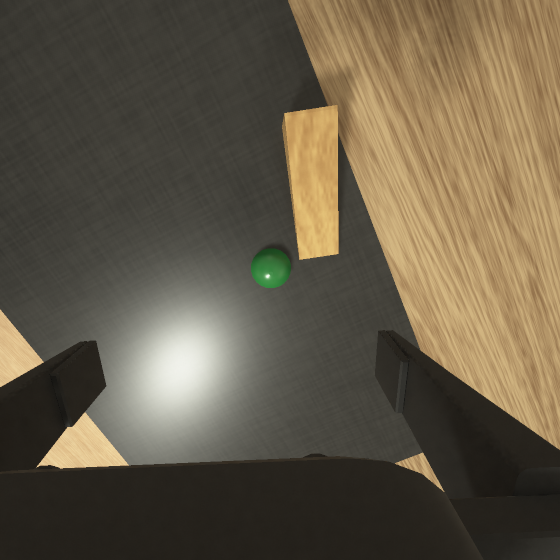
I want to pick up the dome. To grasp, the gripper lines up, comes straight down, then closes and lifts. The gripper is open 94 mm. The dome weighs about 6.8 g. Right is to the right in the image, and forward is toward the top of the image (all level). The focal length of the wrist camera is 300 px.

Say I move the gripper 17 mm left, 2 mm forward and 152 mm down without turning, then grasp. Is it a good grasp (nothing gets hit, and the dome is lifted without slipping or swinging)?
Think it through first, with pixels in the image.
Open fingertips: [179, 259] and [293, 255]
Their height above the table: 12 mm
Way in: clear.
The fingers overlap it by 6 mm from their tips.
They meet a corner or a slope.
That's too steep for friction to hold.
Answer: No
